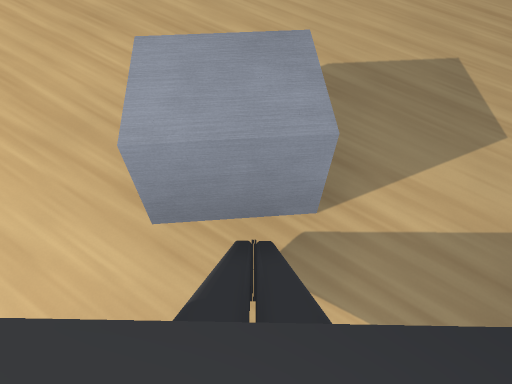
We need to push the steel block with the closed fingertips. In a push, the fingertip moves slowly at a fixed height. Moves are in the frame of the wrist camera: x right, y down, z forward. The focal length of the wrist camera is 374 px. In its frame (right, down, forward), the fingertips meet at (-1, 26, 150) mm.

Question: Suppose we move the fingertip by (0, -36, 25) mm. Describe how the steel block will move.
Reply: It slides, and turns counterclockwise by about 10° (seen from above).
